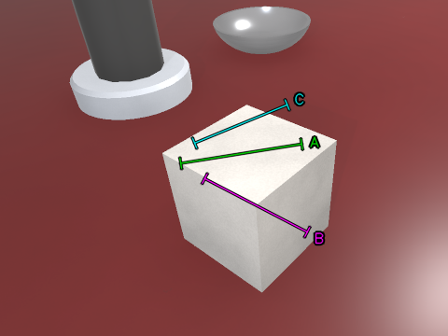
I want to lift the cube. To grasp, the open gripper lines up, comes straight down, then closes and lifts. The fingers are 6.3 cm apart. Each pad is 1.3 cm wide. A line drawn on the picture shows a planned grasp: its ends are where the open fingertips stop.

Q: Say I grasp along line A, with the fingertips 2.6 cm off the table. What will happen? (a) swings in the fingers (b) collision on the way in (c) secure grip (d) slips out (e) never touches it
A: d
